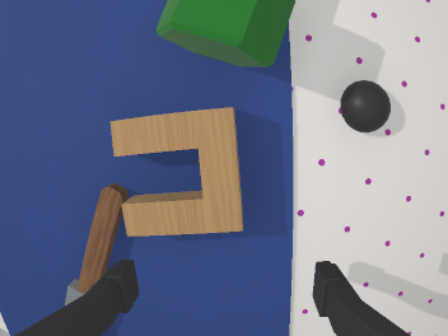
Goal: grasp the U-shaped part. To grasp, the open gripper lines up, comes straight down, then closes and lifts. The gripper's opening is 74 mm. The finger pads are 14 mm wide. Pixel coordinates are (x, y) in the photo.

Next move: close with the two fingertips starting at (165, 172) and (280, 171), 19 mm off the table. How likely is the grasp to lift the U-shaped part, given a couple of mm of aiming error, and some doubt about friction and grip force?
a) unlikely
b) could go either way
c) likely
c
